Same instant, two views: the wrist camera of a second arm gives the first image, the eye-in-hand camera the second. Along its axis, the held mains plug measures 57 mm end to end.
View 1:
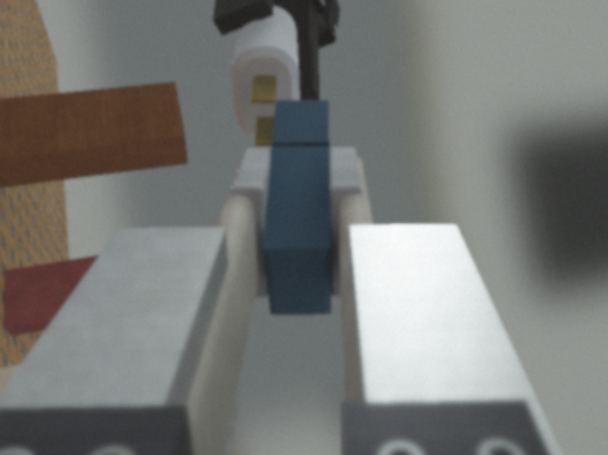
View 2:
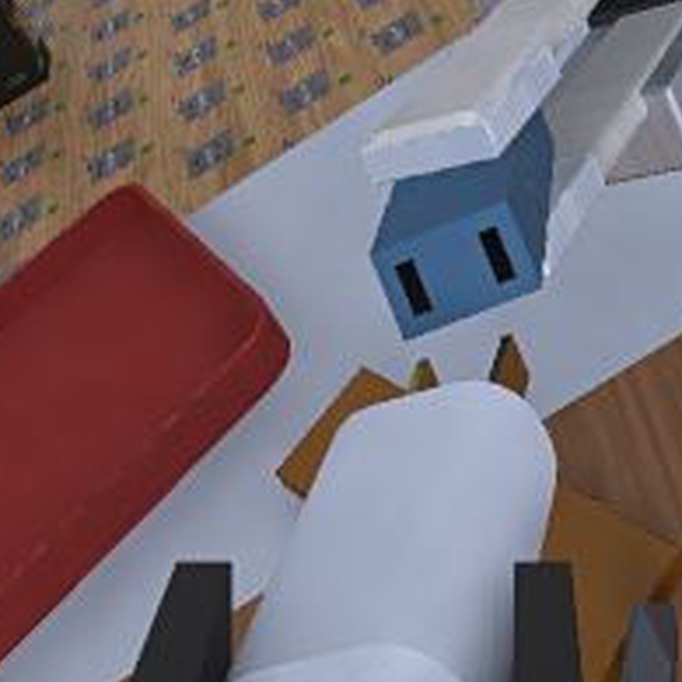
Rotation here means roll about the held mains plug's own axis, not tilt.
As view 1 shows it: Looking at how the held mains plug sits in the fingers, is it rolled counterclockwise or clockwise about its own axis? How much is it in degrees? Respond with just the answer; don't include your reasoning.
Clockwise, 24°
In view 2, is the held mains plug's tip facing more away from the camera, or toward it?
Away
